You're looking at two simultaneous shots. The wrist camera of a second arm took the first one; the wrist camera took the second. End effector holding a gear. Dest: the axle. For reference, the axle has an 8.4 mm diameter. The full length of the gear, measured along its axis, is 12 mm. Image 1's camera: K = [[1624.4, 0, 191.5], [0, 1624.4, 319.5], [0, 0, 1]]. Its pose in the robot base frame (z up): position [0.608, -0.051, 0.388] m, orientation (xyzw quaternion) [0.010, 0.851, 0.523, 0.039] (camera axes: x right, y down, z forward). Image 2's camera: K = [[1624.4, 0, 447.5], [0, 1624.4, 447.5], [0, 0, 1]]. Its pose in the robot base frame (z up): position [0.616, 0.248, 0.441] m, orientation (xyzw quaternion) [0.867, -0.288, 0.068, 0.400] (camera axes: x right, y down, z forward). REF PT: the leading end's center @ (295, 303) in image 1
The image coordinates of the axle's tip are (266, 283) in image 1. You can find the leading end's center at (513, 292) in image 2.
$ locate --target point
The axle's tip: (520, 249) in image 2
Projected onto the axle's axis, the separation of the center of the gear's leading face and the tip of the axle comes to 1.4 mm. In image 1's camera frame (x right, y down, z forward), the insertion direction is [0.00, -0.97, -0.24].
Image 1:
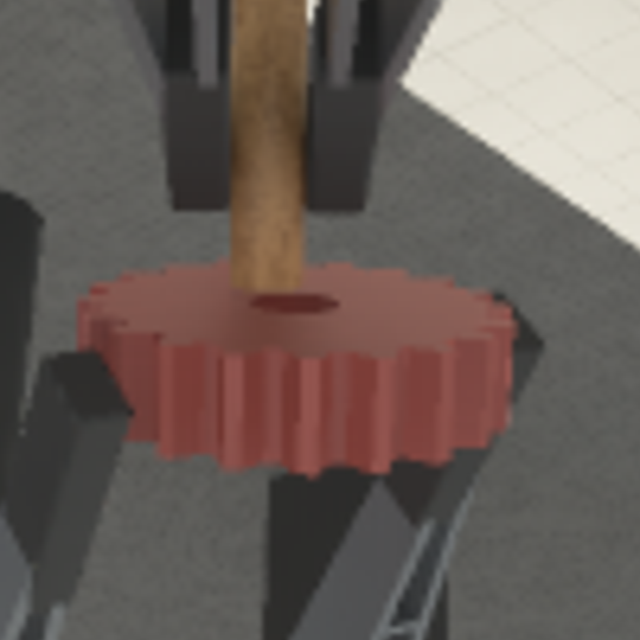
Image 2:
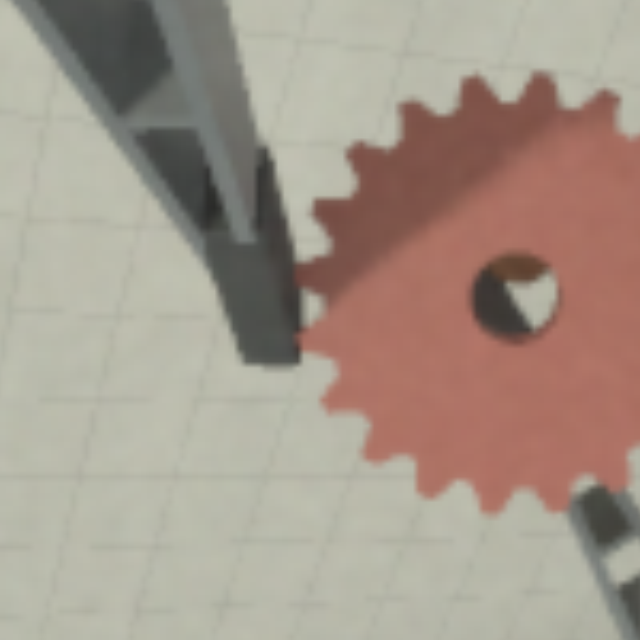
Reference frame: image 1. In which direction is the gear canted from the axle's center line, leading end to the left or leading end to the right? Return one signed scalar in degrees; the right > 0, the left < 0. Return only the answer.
+1
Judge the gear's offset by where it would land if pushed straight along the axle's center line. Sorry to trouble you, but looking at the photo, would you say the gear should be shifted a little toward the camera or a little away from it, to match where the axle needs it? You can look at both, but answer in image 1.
away
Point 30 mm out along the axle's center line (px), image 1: (262, 527)
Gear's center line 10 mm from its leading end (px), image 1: (291, 387)
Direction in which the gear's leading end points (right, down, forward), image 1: [0.02, -0.97, -0.24]
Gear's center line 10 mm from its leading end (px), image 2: (515, 297)
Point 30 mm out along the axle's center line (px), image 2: (524, 260)
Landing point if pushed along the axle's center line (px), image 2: (512, 291)
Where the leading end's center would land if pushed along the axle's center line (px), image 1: (295, 291)
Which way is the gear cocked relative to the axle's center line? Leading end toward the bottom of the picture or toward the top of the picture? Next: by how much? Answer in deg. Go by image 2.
0°
